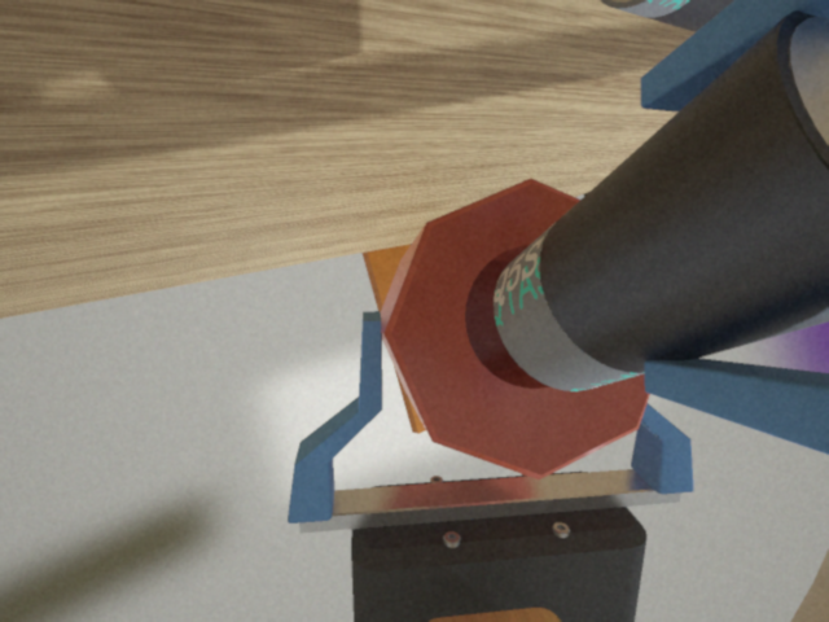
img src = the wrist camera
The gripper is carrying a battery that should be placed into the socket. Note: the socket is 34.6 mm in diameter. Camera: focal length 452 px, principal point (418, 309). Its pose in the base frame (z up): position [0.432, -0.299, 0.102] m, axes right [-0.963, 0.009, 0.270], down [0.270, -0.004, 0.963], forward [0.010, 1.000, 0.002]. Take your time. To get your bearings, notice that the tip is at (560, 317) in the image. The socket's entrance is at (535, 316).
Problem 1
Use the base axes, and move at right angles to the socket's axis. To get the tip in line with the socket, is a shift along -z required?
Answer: Yes
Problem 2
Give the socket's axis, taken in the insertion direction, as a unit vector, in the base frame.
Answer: [0.13, 0.99, -0.02]
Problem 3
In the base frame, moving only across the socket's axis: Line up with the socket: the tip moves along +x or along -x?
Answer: +x
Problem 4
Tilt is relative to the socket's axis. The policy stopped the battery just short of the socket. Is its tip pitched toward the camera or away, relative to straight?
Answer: Its tip is pitched toward the camera.
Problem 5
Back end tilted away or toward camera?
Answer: away
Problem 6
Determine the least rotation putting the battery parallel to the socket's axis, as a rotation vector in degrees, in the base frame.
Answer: [-15, 2, 16]
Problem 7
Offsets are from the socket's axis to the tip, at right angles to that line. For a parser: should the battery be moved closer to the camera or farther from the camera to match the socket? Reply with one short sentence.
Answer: It should be moved closer to the camera.
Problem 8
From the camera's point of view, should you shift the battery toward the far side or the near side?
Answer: The near side
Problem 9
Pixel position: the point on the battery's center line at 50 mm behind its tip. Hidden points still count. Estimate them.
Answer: (792, 188)
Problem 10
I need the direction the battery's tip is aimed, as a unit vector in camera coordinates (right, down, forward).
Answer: [-0.29, 0.34, 0.89]
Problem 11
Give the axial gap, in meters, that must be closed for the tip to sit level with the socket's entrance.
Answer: 0.0081 m
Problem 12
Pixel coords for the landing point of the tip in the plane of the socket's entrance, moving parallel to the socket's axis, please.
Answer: (545, 317)
